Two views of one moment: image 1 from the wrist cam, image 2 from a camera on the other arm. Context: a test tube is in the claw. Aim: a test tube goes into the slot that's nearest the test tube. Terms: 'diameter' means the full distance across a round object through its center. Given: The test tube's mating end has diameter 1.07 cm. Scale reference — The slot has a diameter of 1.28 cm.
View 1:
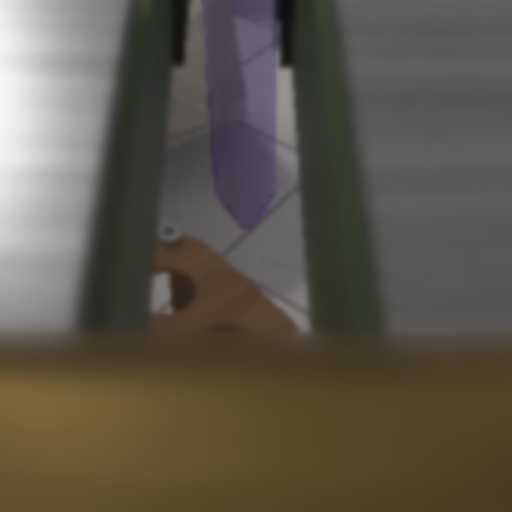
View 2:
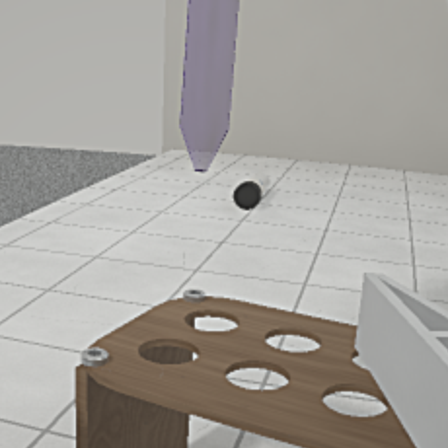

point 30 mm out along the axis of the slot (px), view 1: x=224, y=251
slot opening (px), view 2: x=211, y=320
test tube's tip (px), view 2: x=200, y=170
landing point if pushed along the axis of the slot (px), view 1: x=246, y=337
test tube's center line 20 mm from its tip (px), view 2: x=207, y=80
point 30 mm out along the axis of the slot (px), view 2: x=218, y=192
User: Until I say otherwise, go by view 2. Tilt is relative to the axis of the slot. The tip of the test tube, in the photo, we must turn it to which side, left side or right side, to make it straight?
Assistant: right
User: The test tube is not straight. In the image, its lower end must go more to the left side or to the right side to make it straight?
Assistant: right
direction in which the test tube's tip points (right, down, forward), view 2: [-0.06, 0.95, 0.30]
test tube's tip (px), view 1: x=246, y=224
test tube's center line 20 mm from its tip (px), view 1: x=243, y=143
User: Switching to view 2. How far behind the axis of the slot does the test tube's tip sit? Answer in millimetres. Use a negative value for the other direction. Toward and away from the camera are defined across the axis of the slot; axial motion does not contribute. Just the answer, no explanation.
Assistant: 2.4
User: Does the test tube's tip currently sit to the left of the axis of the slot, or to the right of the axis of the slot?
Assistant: left
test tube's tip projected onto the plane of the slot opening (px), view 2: x=194, y=315
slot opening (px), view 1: x=226, y=348
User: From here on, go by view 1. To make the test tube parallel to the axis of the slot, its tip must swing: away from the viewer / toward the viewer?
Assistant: toward
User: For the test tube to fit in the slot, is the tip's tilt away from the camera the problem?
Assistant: Yes
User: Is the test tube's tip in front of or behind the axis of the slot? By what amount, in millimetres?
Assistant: behind, 2.8 mm
